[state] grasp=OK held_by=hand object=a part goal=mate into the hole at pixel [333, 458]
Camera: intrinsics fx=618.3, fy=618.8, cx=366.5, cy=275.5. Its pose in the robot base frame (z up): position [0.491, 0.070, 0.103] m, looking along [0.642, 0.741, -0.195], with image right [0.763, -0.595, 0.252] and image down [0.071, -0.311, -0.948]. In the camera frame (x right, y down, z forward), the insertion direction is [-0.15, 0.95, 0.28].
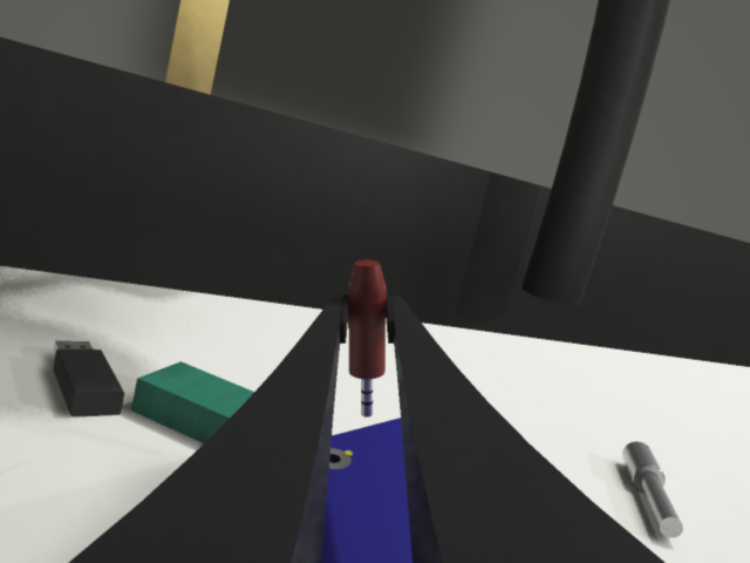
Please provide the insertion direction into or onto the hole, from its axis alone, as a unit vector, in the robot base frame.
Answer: [0.14, 0.00, -0.99]
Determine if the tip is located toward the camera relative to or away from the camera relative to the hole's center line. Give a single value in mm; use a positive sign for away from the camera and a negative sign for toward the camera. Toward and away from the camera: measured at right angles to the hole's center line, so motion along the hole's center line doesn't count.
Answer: +23.9
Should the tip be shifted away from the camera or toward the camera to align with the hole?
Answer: toward
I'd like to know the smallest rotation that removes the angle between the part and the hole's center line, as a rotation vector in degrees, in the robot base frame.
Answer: [5, 7, 1]
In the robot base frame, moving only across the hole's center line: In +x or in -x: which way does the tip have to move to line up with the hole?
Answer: -x
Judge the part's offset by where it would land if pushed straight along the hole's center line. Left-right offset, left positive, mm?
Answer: -7.3 mm
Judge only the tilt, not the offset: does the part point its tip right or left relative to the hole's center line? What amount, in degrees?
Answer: right, 8.4°
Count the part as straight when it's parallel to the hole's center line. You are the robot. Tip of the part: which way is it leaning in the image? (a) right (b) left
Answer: a
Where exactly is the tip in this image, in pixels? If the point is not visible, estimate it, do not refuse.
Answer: (367, 415)
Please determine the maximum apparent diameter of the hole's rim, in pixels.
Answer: 16 px
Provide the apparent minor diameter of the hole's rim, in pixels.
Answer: 9 px
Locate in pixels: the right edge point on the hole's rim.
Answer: (340, 459)
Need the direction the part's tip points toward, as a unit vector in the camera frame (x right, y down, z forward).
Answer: [0.00, 0.96, 0.28]
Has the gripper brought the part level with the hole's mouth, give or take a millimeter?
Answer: yes
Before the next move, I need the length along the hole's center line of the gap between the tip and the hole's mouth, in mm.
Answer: 0.3 mm
